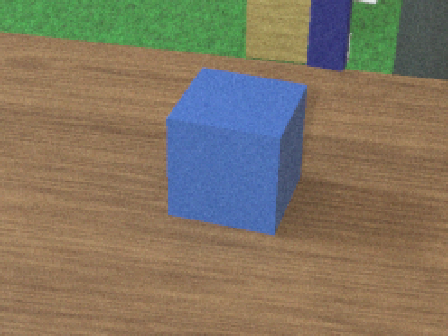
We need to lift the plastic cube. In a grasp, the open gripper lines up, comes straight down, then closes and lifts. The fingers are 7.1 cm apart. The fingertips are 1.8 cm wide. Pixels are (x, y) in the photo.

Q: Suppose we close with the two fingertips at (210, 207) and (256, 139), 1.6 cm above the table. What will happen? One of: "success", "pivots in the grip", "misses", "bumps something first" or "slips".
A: success
